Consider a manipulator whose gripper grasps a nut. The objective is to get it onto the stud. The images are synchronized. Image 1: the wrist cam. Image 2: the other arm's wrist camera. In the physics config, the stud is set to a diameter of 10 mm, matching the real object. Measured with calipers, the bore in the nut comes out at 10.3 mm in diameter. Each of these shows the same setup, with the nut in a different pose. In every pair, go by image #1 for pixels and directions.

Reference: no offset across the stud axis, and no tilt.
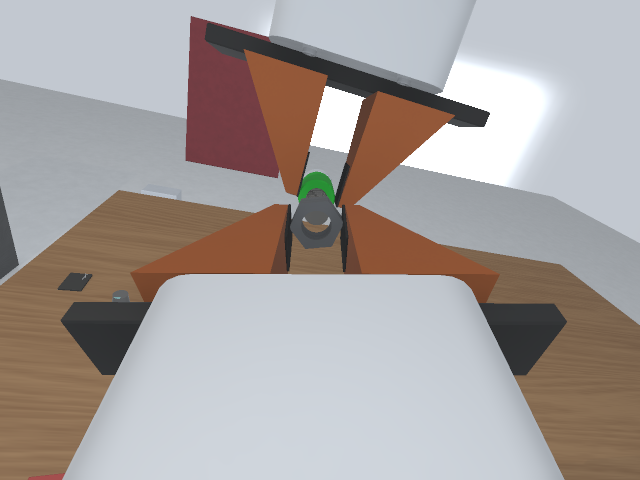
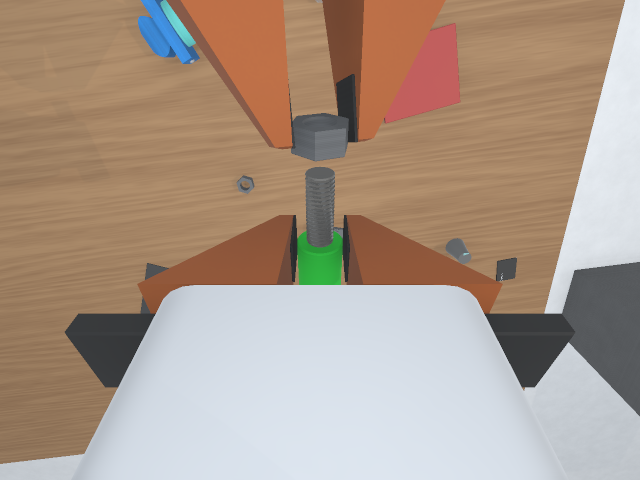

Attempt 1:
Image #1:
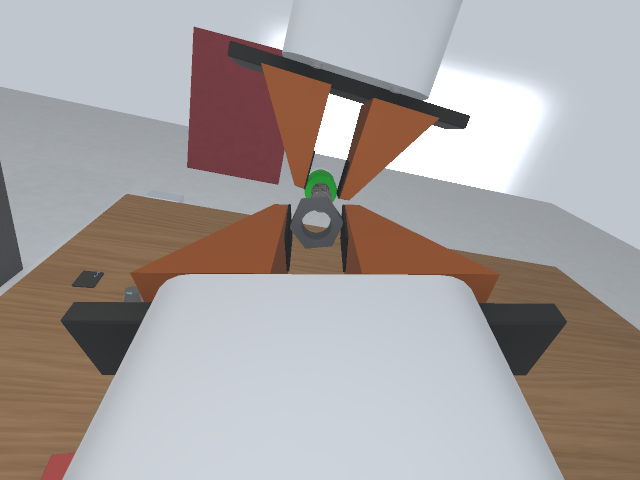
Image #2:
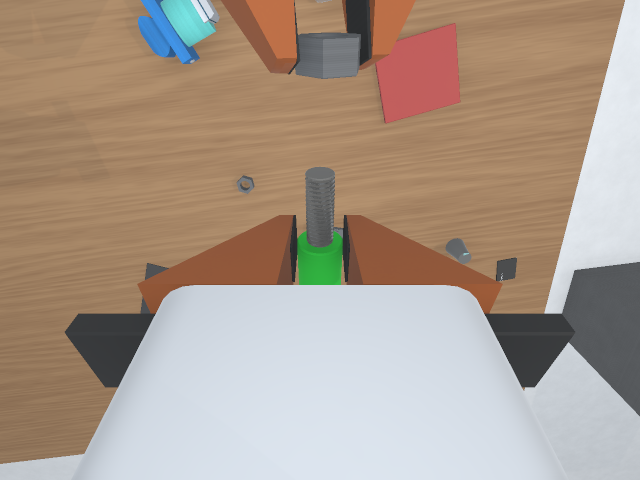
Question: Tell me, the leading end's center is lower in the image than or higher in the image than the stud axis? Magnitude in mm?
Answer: 0.1 mm lower
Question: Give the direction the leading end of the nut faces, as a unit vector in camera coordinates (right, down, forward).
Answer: [-0.02, -0.31, 0.95]
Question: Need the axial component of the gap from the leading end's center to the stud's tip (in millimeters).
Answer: 28.9

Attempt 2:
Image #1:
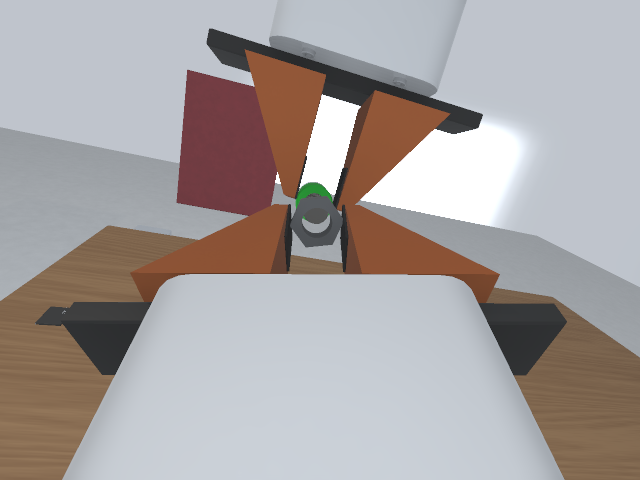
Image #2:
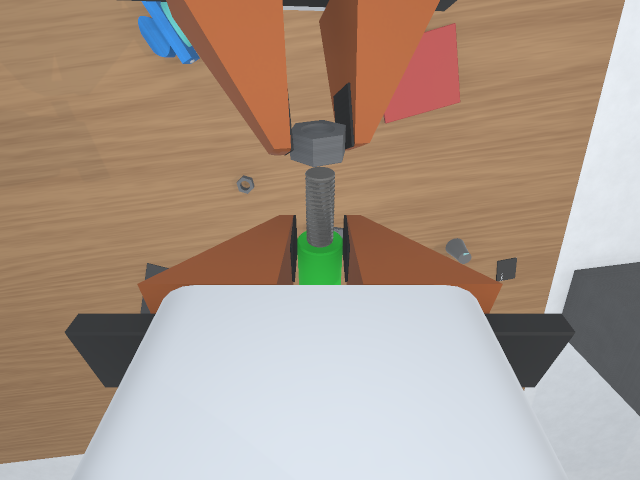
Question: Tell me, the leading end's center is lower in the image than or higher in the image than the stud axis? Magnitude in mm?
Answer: 2.2 mm lower
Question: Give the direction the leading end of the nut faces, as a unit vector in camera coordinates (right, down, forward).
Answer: [-0.05, -0.22, 0.97]
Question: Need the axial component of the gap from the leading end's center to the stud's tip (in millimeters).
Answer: 4.7
